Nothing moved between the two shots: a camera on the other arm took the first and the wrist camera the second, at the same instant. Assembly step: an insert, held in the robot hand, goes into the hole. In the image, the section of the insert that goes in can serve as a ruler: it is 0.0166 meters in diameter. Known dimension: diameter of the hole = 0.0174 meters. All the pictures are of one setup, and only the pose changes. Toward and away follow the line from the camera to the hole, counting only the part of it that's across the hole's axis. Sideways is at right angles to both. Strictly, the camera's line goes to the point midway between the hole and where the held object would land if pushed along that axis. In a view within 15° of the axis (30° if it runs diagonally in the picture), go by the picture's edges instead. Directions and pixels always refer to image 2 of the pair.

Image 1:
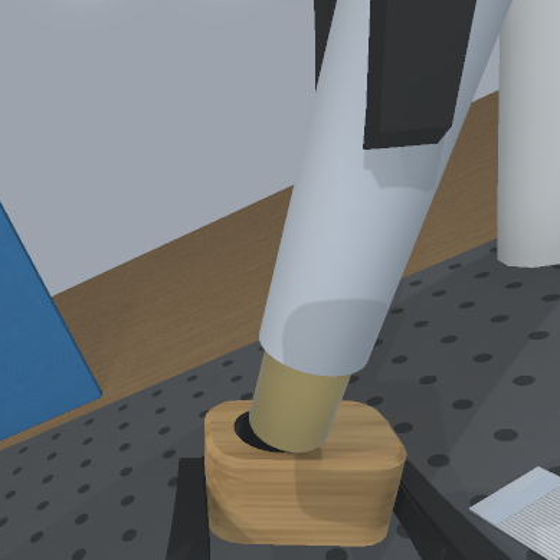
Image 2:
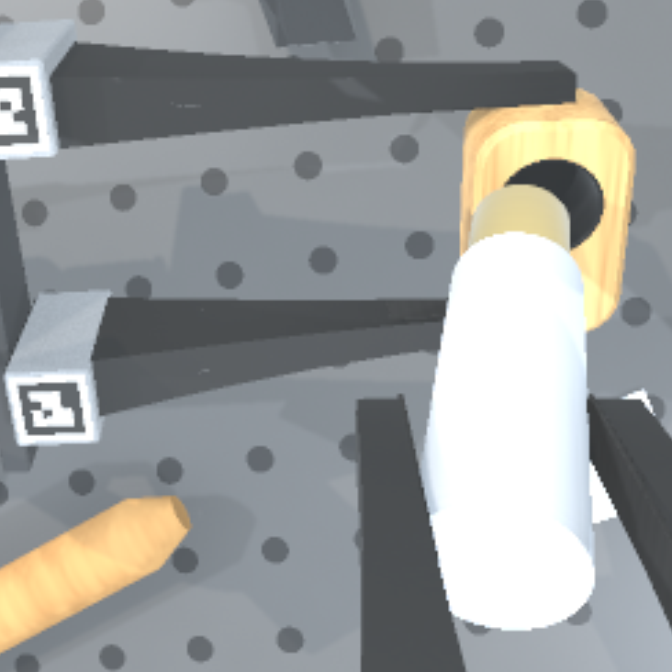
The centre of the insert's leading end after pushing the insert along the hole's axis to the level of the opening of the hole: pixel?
(516, 215)
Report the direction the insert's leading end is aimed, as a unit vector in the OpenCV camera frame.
[0.28, -0.53, 0.80]

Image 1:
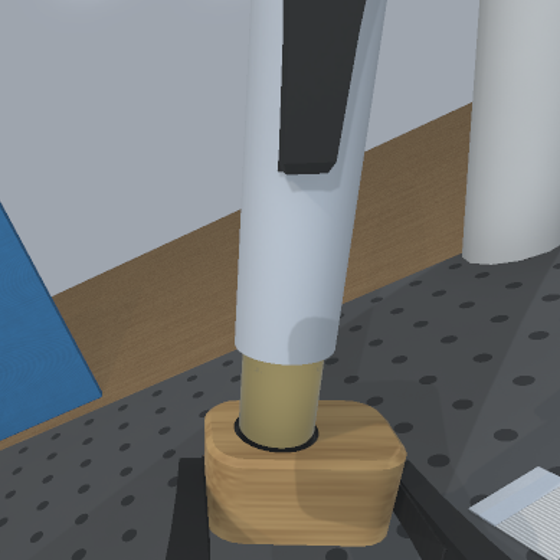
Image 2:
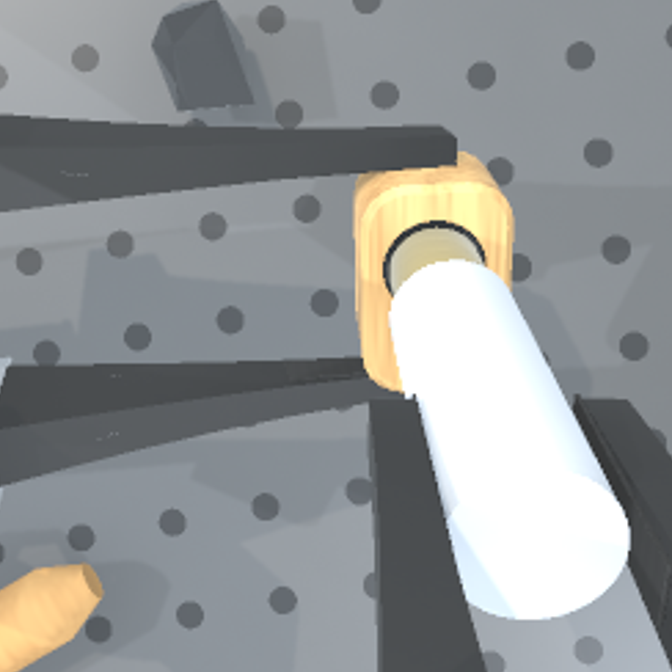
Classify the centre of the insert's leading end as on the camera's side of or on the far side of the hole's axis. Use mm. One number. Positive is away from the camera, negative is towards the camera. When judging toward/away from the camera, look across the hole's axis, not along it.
0
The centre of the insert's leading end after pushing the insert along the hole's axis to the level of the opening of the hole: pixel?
(434, 268)
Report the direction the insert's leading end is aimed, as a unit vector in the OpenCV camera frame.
[0.07, -0.39, 0.92]

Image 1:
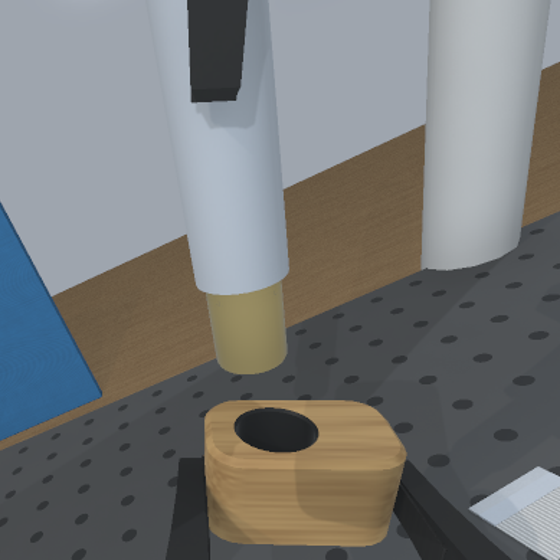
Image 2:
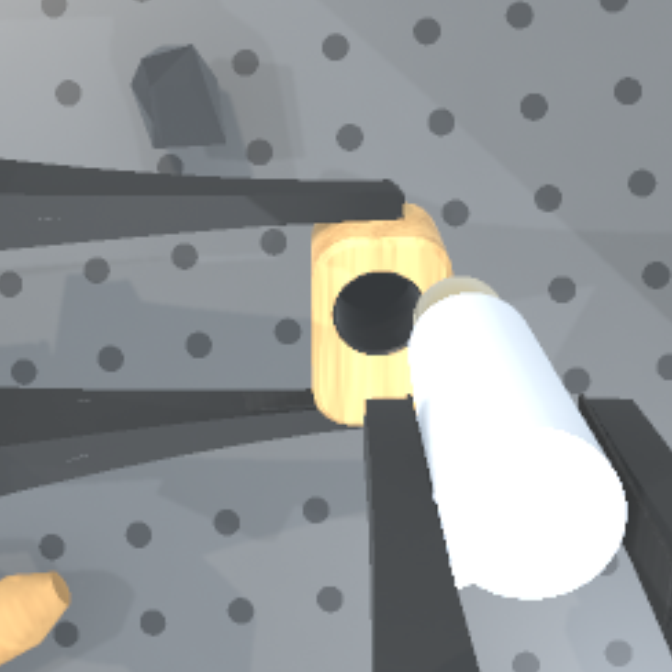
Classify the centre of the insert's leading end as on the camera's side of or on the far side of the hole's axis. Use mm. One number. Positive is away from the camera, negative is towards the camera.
-1
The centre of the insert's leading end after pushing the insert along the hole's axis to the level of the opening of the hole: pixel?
(449, 293)
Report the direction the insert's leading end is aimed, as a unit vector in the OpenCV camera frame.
[0.14, -0.22, 0.96]

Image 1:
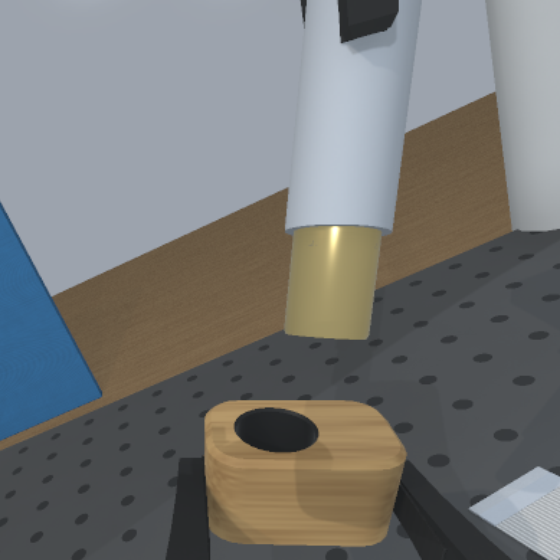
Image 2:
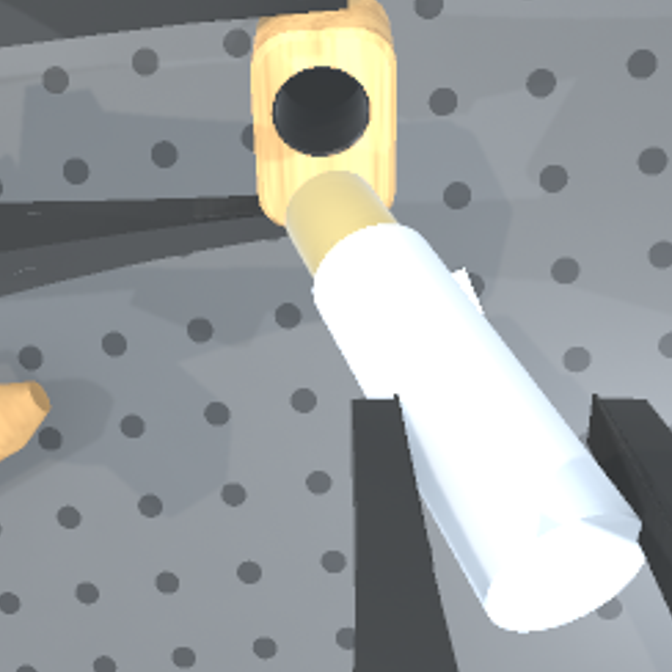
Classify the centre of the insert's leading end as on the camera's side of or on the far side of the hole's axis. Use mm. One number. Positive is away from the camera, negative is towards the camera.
8
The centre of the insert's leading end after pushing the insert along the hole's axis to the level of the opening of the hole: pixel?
(327, 152)
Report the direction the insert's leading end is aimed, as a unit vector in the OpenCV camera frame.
[-0.25, -0.57, 0.78]

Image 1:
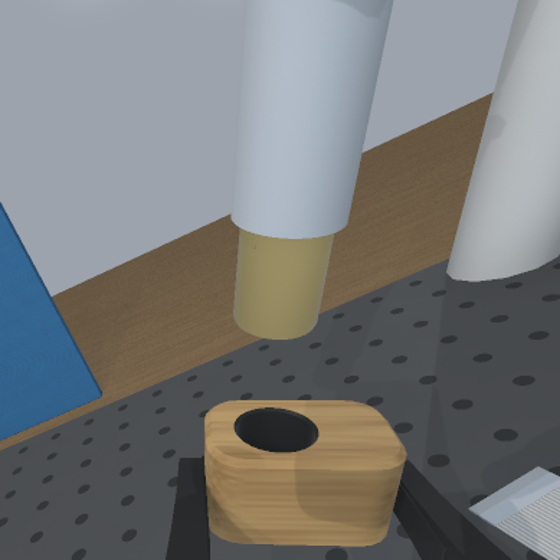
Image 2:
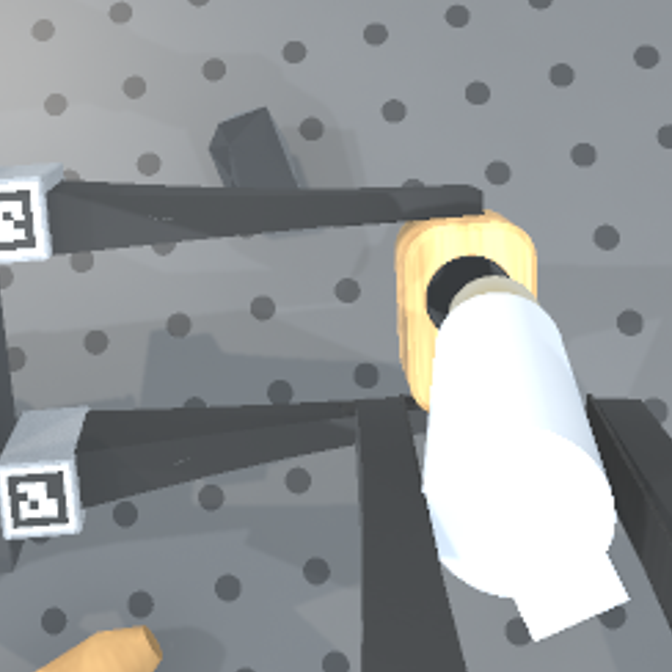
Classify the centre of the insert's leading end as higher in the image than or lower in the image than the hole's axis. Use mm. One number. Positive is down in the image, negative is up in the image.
-2
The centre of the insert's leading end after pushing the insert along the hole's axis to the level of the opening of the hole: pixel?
(469, 287)
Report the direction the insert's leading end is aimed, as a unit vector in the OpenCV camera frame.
[0.24, -0.22, 0.95]
